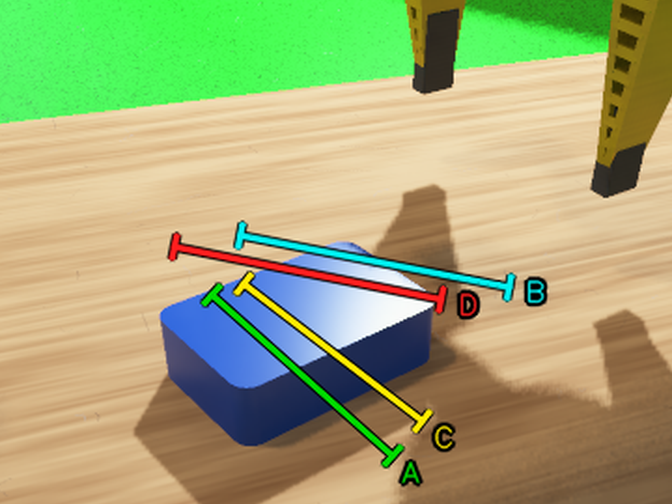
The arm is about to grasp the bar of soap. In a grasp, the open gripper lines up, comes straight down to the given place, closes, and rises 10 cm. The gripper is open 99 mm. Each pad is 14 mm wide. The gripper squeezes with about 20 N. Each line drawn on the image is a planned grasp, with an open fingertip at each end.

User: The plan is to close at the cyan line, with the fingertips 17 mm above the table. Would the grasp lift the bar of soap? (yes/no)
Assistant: no
